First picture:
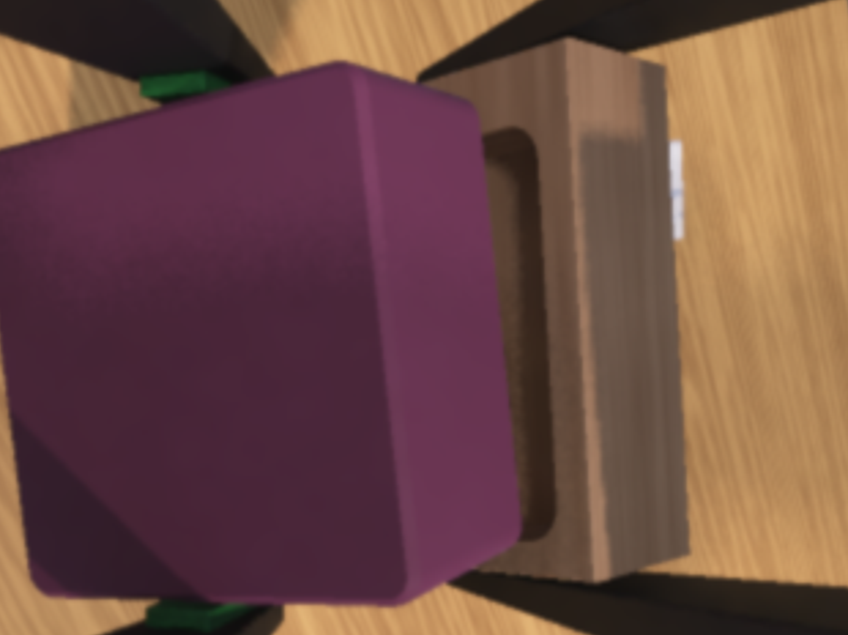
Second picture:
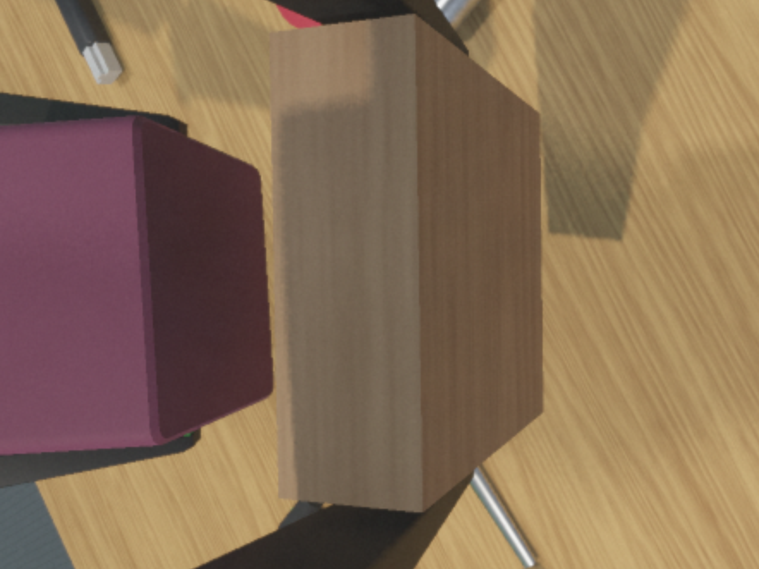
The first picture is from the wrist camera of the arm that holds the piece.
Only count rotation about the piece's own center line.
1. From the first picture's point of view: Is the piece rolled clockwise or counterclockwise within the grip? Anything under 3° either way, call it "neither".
Counterclockwise
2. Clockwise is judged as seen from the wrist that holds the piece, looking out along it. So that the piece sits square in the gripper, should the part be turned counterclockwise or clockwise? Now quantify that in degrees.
Clockwise, 5°
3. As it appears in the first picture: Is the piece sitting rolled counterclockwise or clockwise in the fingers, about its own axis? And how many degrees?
Counterclockwise, 5°
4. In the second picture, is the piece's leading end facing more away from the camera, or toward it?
Toward
